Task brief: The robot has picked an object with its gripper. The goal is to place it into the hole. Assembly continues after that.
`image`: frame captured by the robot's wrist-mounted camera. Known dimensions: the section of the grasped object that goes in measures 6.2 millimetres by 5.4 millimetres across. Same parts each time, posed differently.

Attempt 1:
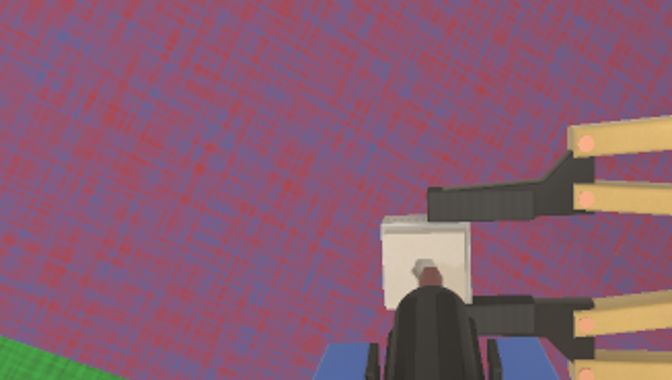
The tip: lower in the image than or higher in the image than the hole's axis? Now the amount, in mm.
0.0 mm

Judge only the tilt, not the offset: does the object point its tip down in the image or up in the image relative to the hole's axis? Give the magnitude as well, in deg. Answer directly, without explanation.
up, 2°
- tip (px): (430, 276)

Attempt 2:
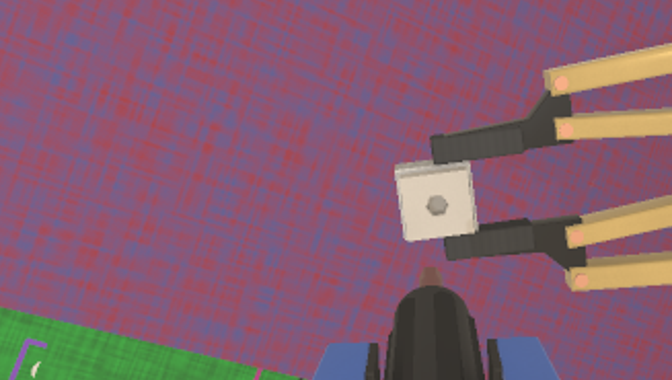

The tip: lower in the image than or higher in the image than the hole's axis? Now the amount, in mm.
lower, 8.5 mm

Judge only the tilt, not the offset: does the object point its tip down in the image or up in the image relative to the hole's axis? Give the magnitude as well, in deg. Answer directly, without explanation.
0°
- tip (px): (430, 276)

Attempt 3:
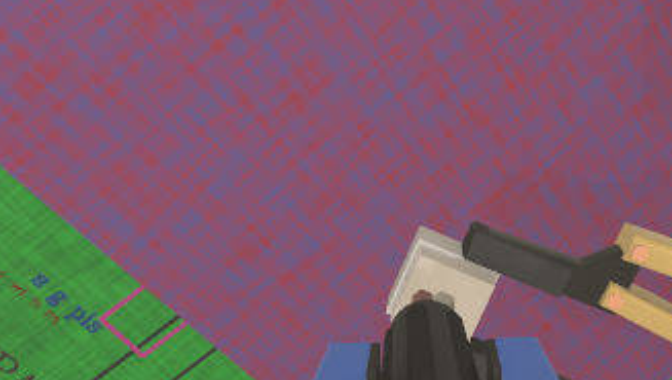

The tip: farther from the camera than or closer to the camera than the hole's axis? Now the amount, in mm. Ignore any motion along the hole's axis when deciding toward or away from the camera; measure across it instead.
closer, 2.1 mm

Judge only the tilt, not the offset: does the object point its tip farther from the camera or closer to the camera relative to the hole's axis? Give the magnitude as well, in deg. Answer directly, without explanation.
farther, 8°
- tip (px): (422, 300)

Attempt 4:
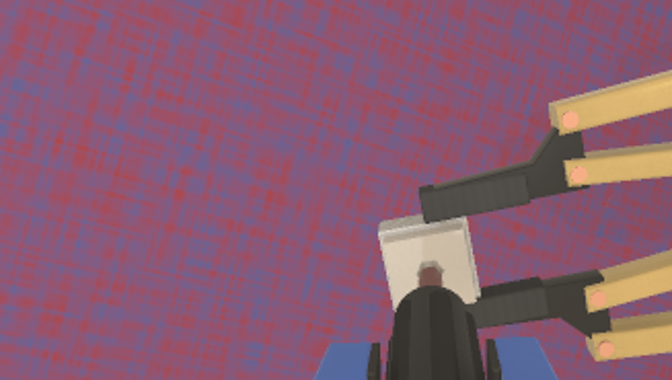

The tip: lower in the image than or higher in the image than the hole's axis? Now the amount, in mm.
higher, 0.1 mm

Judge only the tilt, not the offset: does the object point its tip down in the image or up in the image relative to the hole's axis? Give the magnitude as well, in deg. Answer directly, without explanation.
0°
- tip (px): (430, 276)

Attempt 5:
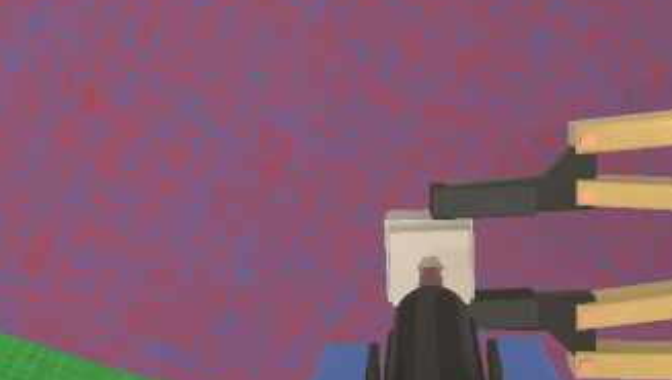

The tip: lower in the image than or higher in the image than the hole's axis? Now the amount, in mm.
0.0 mm

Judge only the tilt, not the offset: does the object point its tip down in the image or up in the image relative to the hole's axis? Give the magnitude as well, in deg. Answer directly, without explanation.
0°
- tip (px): (430, 276)

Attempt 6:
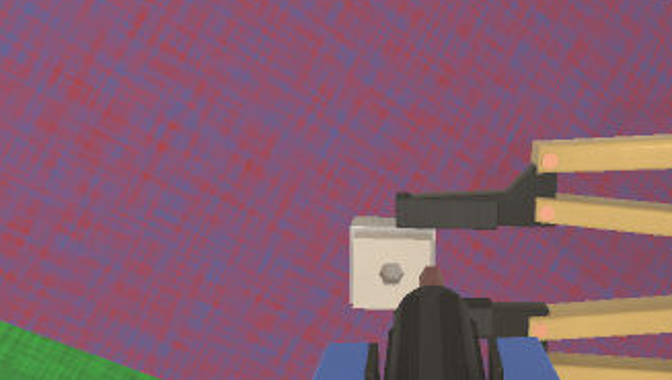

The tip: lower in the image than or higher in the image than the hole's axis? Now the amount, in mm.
higher, 4.6 mm

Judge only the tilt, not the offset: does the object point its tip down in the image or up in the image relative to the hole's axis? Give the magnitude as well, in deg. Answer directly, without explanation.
0°
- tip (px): (431, 275)

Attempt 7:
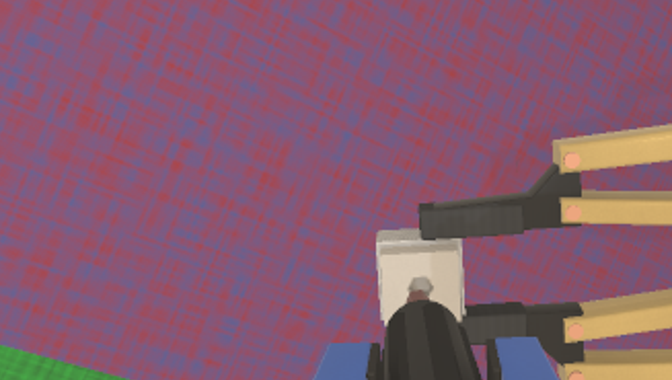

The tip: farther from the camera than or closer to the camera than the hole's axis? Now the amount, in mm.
closer, 1.3 mm

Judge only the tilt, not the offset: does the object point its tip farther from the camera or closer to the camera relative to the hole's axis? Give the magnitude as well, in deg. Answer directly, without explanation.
farther, 6°
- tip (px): (417, 300)

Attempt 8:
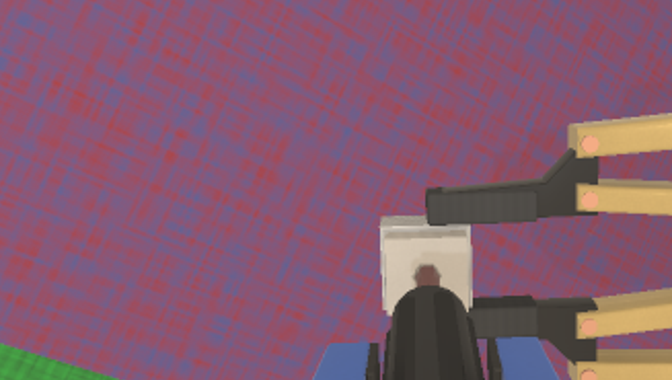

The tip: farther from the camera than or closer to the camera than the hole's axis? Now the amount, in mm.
closer, 0.1 mm

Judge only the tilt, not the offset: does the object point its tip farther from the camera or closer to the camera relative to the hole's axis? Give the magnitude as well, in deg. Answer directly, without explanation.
0°
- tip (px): (427, 275)
